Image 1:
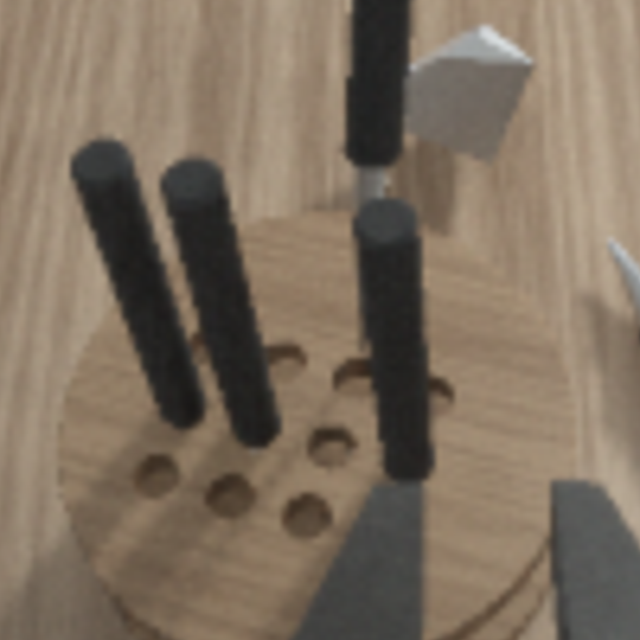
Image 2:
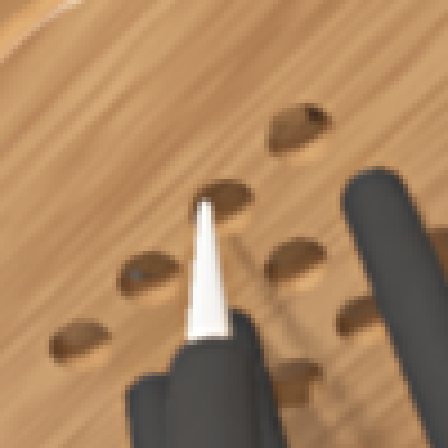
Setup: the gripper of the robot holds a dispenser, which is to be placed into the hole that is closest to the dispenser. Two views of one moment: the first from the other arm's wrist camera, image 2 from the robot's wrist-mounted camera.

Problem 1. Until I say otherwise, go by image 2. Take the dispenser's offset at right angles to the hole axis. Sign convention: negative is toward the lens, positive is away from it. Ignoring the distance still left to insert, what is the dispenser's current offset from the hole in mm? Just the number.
-3.4
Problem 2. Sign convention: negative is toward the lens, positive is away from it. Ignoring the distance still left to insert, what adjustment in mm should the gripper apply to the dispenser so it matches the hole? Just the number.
3.4
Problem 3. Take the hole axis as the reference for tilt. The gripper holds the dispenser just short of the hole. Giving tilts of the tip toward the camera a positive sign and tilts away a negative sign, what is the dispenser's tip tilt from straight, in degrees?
-11°
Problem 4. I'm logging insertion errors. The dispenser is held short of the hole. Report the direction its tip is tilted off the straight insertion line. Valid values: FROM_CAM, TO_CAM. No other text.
FROM_CAM
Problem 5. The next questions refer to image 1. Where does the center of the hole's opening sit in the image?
(355, 379)
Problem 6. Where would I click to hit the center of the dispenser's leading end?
(360, 352)
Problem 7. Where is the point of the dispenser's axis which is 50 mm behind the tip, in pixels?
(372, 157)
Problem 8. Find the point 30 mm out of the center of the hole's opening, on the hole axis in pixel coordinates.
(343, 295)
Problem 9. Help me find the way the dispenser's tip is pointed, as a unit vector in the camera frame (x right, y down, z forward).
[-0.08, 0.68, 0.73]
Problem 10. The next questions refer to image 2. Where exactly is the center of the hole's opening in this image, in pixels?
(223, 208)
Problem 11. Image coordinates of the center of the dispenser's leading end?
(205, 206)
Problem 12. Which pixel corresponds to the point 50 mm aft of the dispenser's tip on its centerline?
(211, 368)
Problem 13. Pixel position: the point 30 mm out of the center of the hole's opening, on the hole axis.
(255, 331)
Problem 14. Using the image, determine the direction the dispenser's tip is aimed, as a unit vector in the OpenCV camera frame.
[0.00, -0.49, 0.87]
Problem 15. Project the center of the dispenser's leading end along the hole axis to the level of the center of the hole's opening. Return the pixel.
(201, 192)
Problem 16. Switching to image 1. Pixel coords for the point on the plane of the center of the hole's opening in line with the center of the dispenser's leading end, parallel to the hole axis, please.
(361, 361)
